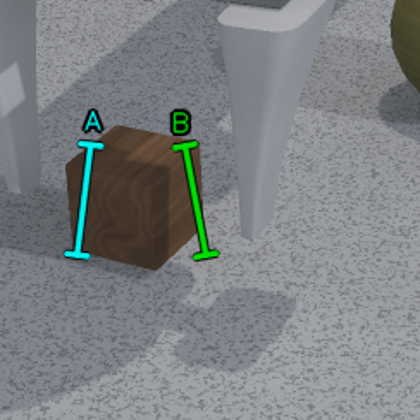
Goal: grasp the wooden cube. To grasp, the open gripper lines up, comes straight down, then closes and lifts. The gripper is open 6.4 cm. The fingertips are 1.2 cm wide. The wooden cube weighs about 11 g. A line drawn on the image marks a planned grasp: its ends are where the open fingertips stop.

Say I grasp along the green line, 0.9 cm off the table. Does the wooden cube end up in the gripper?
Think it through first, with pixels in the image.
Open fingertips: [185, 145] and [205, 255]
Way in: clear.
The fingers overlap it by 1.7 cm from their tips.
They meet a corner or a slope.
That's too steep for friction to hold.
Answer: No
